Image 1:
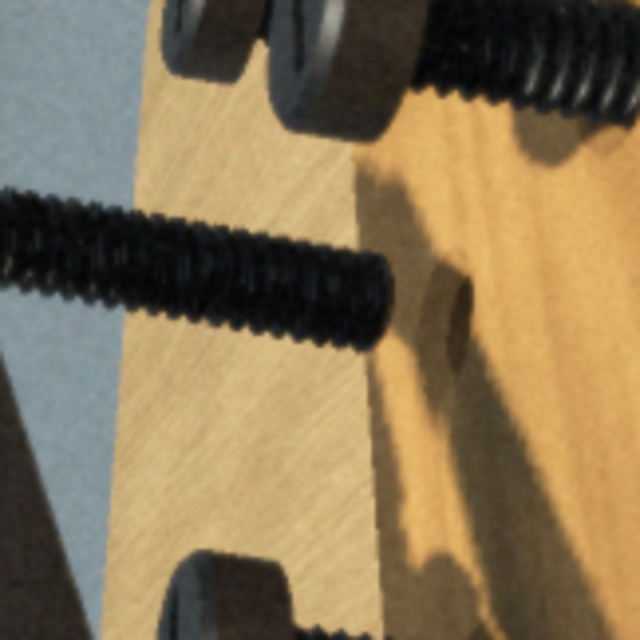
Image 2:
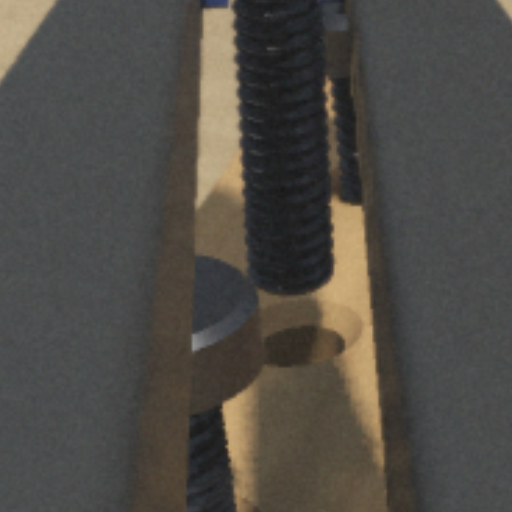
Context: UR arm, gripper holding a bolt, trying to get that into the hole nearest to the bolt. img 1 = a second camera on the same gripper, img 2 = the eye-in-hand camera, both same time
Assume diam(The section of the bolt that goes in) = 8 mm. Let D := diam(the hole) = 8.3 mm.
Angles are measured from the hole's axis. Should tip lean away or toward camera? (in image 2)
toward
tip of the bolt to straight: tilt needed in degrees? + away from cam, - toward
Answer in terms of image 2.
-4.2°
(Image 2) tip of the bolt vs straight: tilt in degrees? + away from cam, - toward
+4.2°
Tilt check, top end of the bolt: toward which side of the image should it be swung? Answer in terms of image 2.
Left
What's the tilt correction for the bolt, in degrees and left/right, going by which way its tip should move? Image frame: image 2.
3.8° right
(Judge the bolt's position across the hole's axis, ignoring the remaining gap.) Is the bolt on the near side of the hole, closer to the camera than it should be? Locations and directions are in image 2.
No
